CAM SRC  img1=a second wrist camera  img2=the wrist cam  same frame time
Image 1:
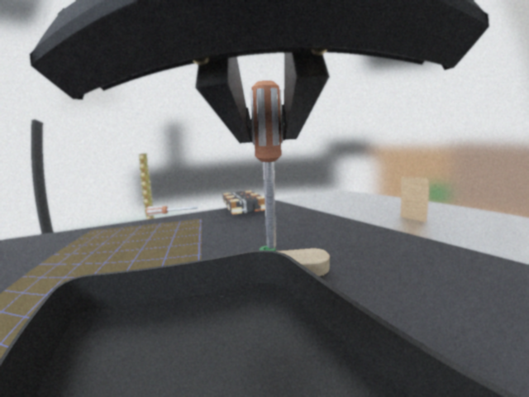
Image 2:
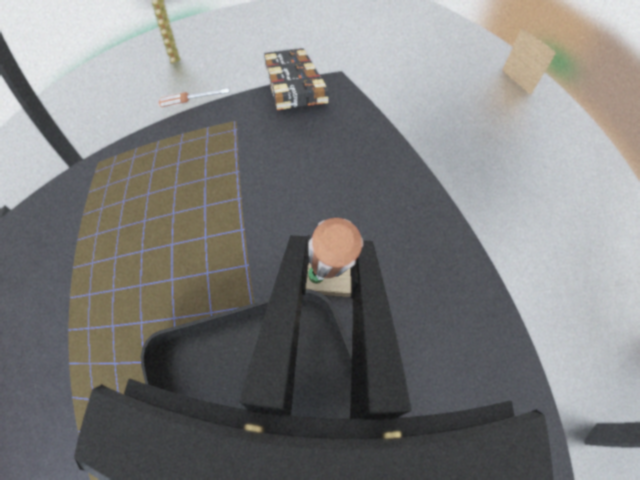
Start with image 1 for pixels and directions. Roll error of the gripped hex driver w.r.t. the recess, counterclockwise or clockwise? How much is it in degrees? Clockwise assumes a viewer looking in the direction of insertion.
Hard to tell from this view: probably between 6 degrees clockwise and 22 degrees counterclockwise. I'd look again from closer, or from another side.
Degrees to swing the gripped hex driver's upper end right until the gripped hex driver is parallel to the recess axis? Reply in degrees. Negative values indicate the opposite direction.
-1
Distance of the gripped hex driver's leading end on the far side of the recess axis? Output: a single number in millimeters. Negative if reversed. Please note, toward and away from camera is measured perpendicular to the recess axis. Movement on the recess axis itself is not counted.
-3.0
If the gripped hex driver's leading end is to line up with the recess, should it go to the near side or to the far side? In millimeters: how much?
far side, 3.0 mm
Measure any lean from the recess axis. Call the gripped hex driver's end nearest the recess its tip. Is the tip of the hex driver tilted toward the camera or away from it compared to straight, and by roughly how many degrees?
Away from the camera, 13°
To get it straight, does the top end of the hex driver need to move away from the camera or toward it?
Away
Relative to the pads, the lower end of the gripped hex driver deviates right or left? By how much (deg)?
left, 2 degrees
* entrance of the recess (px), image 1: (267, 248)
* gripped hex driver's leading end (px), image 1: (271, 246)
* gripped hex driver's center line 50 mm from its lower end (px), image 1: (269, 176)
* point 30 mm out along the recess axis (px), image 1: (264, 207)
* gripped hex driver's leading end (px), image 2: (320, 275)
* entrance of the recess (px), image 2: (316, 272)
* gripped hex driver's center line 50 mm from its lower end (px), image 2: (325, 265)
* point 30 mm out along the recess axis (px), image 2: (317, 256)
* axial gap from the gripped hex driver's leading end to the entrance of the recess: 2.4 mm
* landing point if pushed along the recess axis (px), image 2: (320, 276)
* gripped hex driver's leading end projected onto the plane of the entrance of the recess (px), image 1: (271, 249)
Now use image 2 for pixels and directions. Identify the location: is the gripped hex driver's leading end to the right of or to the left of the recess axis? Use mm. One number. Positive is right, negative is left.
3.0
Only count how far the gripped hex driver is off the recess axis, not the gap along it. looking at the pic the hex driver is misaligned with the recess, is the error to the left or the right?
to the right
